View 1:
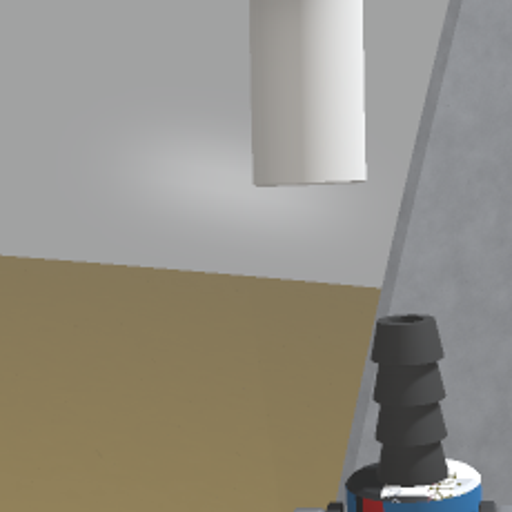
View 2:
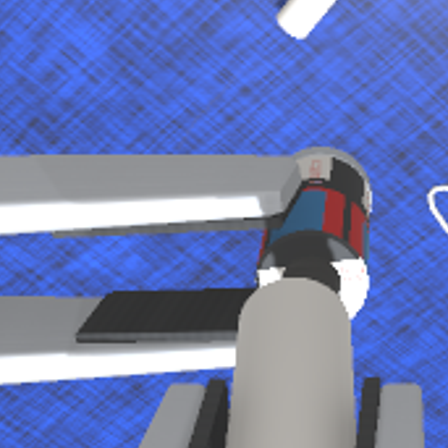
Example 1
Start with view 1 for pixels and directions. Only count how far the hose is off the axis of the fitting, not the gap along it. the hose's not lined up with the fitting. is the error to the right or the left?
to the left
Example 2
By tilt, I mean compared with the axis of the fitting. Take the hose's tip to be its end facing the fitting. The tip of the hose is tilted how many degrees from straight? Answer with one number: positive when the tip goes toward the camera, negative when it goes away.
+2°
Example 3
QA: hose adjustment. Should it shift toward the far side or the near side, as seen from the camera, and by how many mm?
Near side, 3.0 mm
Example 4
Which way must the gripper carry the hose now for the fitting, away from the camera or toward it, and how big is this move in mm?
Toward the camera, 3.0 mm.
